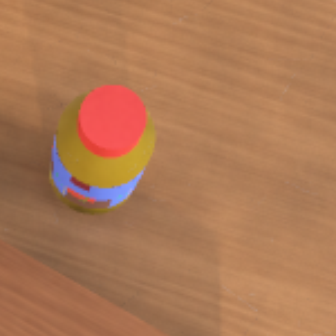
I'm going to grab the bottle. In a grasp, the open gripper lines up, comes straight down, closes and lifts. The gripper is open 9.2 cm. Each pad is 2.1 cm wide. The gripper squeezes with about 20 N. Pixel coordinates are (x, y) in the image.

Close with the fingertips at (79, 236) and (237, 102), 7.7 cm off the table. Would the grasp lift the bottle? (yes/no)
no
